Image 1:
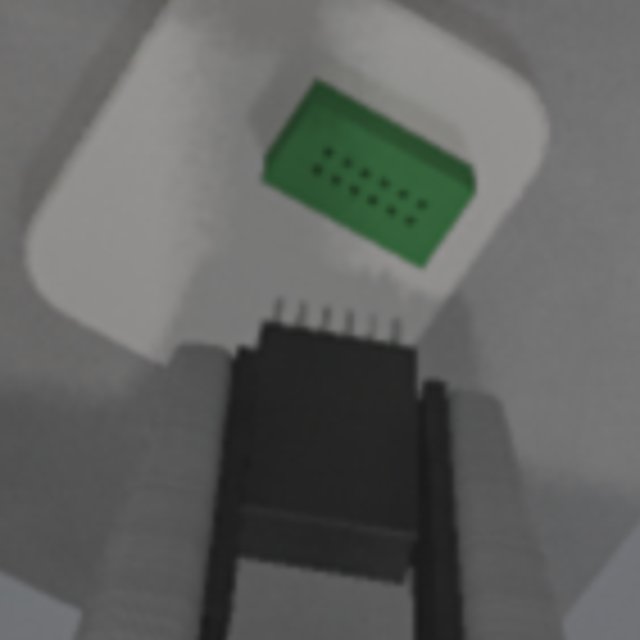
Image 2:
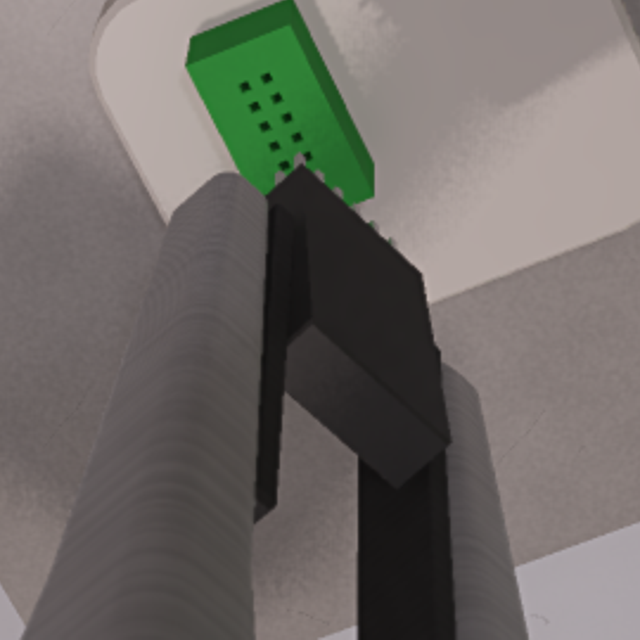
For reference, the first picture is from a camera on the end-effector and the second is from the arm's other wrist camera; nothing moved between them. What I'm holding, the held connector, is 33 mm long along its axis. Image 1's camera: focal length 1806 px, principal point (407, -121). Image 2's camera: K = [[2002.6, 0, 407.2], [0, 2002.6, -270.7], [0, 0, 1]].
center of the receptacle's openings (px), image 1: (369, 187)
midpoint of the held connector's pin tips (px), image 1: (336, 320)
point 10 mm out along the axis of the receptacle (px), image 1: (369, 229)
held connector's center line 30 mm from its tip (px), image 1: (324, 521)
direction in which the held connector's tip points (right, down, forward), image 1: [0.00, -0.38, 0.92]
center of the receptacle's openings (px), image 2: (280, 132)
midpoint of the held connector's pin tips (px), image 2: (335, 208)
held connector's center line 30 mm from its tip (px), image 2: (353, 384)
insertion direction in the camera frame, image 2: [-0.02, -0.30, 0.95]
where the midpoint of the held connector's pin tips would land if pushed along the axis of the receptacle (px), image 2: (338, 109)
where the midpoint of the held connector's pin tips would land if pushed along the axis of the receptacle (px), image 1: (339, 231)
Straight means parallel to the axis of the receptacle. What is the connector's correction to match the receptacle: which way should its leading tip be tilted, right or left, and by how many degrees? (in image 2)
Right, 3 degrees
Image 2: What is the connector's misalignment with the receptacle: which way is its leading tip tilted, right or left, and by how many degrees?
Left, 3 degrees
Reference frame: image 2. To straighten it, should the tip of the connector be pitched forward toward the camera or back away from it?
The tip should be pitched forward toward the camera.
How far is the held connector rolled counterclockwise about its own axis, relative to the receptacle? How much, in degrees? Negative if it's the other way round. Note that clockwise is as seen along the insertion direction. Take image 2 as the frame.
20
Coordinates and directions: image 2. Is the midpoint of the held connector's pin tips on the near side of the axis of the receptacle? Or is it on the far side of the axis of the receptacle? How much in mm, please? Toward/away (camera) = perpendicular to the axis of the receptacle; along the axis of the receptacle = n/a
near side, 3.0 mm
